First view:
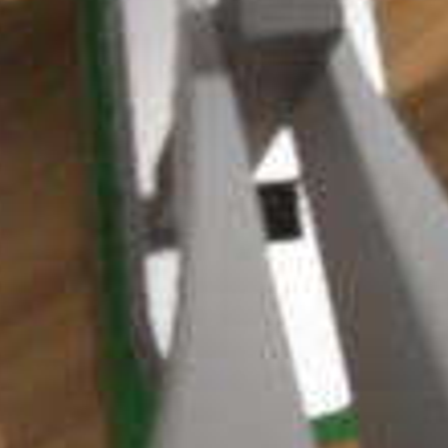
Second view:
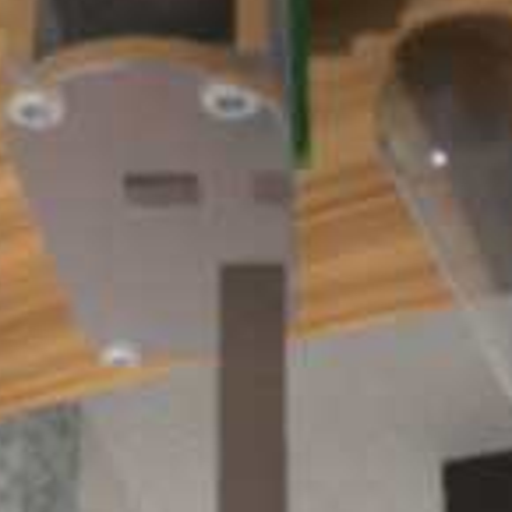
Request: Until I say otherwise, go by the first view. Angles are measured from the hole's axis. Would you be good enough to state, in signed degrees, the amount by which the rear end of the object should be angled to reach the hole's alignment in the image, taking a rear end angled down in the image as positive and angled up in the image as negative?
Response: +2°
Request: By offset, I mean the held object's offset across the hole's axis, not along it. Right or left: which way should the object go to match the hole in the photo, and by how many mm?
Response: Right, 10.2 mm
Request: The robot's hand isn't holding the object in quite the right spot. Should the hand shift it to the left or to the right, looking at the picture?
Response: It should shift it to the right.
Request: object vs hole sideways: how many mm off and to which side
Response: 10.2 mm, left
